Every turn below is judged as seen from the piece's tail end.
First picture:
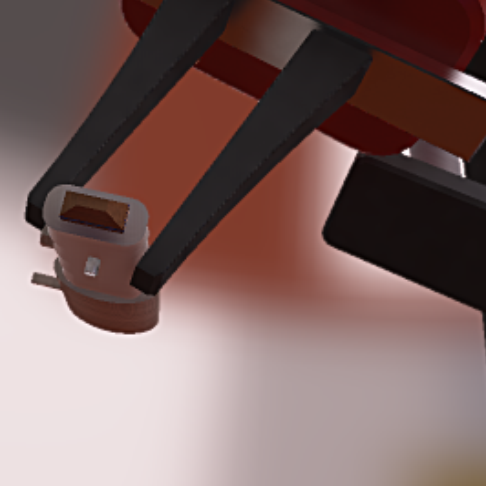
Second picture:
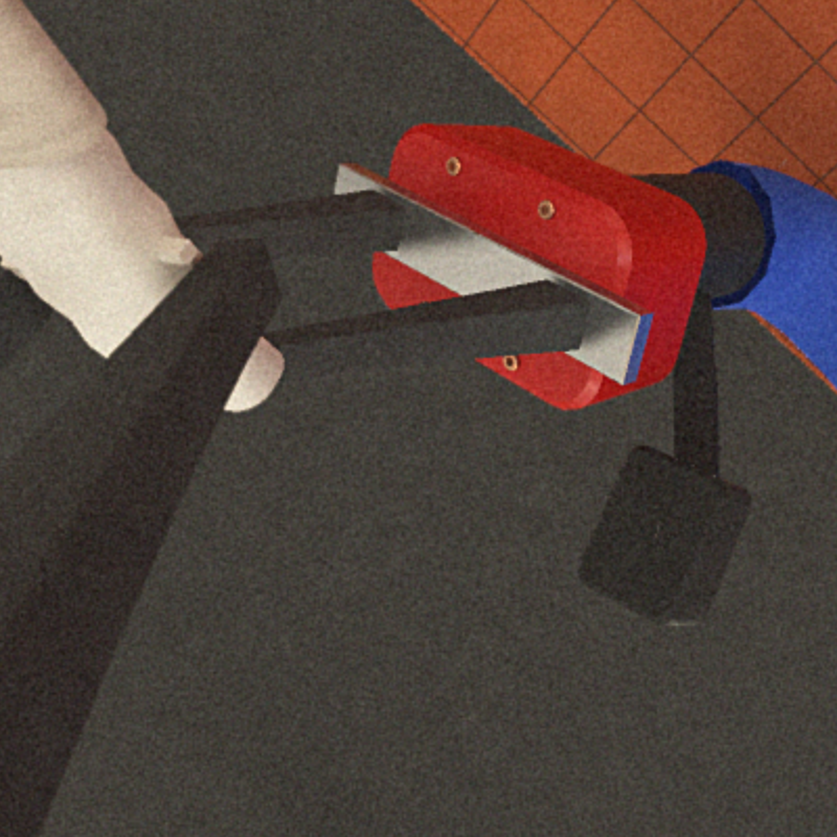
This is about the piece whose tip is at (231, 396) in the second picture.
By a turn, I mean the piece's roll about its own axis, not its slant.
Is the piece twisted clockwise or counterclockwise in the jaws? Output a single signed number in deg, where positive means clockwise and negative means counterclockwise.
18

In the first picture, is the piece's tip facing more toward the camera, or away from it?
Toward
